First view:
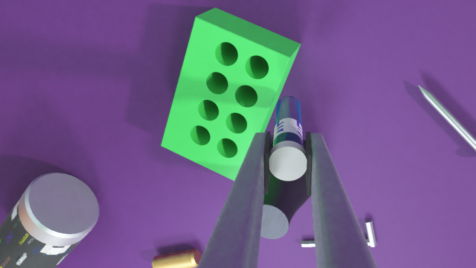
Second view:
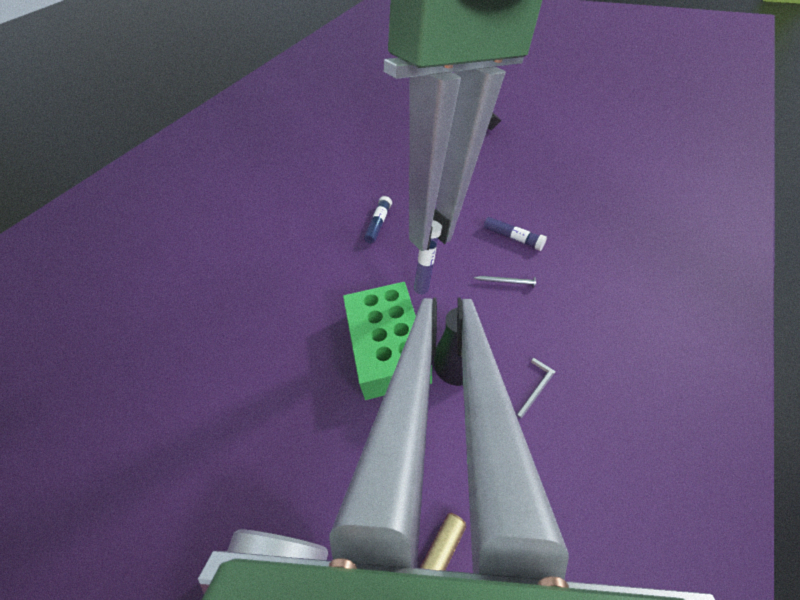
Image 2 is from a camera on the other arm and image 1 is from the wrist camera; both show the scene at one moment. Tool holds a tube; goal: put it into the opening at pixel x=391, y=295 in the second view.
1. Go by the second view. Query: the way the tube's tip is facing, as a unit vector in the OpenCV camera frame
[-0.08, 0.71, 0.70]
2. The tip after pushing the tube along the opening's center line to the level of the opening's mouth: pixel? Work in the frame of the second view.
(421, 297)
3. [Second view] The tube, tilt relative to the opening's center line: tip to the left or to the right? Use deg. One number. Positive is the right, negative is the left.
-10
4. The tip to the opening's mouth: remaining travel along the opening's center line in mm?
10 mm
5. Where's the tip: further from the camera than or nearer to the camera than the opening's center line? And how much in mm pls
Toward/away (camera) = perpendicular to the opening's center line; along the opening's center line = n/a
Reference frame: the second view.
Nearer, 5 mm
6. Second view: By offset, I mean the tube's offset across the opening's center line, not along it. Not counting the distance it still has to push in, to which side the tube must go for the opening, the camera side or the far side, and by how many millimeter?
To the far side, 5 mm.
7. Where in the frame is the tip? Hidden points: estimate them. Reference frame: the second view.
(421, 289)
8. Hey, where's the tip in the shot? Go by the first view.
(288, 106)
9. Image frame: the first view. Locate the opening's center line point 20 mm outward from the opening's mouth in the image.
(245, 78)
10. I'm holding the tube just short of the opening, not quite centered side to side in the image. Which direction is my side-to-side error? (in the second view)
Rightward.
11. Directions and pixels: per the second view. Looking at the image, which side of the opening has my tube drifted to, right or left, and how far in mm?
Right, 25 mm
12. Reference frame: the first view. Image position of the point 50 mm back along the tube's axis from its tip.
(287, 149)
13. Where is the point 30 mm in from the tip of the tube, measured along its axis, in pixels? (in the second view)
(425, 261)
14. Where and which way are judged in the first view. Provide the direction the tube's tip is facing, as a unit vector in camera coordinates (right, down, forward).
[0.11, -0.41, 0.91]
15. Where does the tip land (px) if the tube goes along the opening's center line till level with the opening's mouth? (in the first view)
(292, 100)
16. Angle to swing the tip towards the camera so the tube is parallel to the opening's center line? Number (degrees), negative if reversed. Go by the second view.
-7
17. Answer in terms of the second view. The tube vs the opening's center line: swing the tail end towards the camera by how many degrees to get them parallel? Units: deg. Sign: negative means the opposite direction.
7
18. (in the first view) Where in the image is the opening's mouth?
(256, 67)
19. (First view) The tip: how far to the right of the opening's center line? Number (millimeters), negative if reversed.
20
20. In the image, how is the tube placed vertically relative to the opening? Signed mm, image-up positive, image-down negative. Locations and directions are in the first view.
-16 mm
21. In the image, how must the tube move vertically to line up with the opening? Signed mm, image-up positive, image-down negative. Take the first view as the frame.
+16 mm
